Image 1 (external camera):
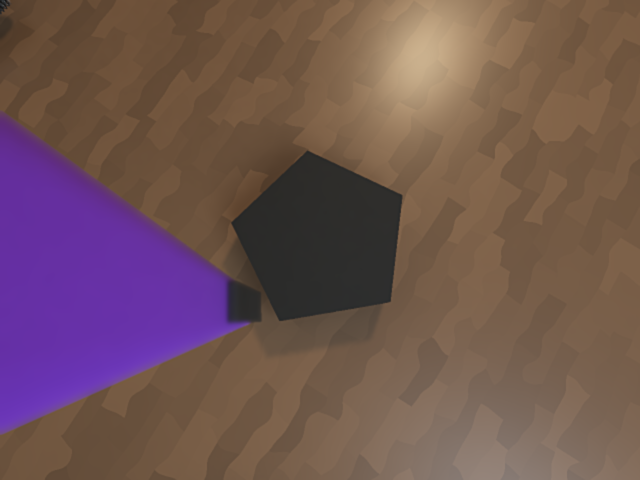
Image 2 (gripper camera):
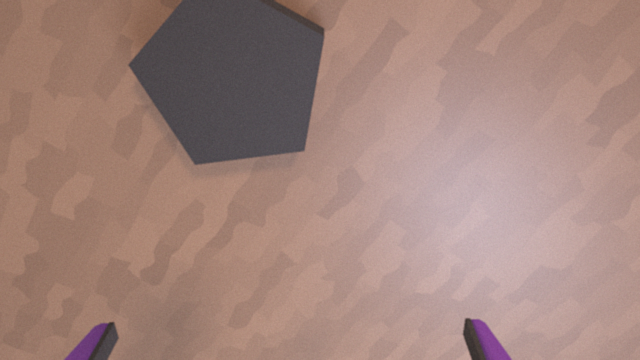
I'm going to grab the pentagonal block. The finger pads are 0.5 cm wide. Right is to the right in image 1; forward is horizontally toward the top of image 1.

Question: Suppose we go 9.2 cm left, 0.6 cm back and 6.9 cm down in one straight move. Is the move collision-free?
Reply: Yes
